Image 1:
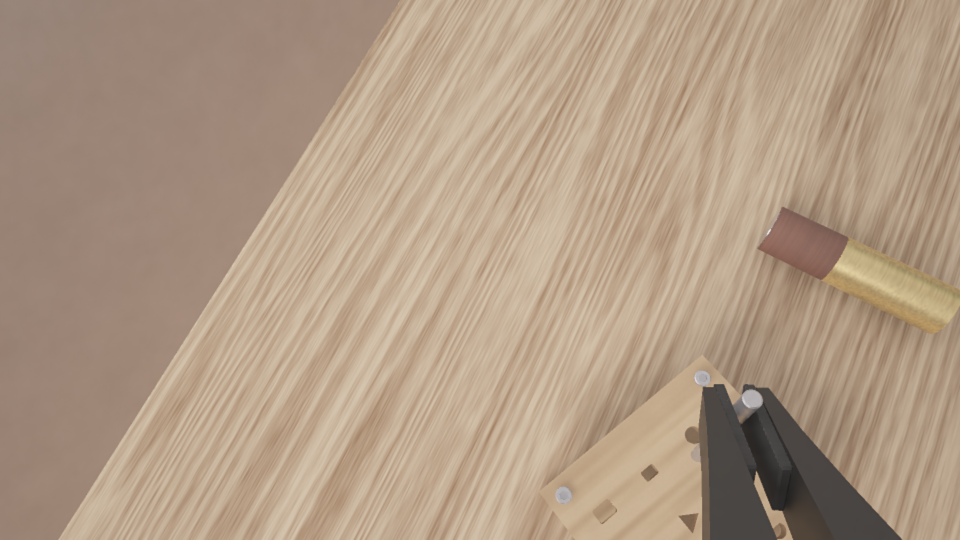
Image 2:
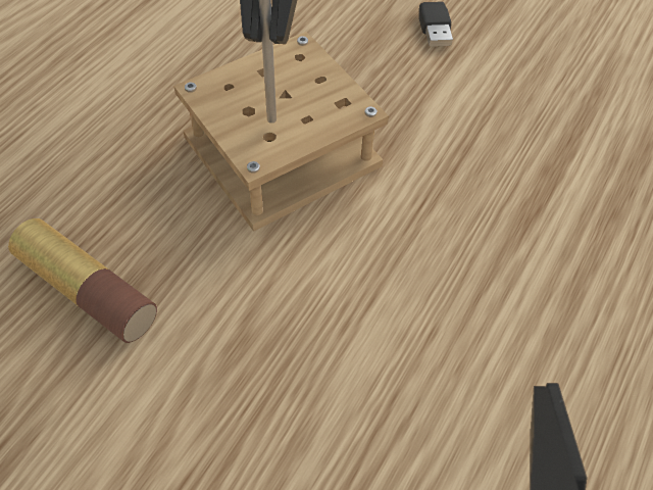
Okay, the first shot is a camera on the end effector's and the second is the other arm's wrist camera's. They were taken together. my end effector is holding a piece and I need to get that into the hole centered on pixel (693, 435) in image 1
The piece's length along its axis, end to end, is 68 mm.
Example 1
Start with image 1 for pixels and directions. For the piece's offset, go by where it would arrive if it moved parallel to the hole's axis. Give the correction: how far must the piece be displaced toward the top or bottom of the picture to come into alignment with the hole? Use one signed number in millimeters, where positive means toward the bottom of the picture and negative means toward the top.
-6.2 mm

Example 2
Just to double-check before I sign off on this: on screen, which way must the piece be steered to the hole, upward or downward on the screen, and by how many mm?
Upward, 6.2 mm

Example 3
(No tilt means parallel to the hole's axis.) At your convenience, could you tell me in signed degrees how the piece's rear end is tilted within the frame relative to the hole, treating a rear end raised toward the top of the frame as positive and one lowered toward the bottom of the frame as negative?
+7.6°

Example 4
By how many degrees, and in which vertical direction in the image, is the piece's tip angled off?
7.6° down
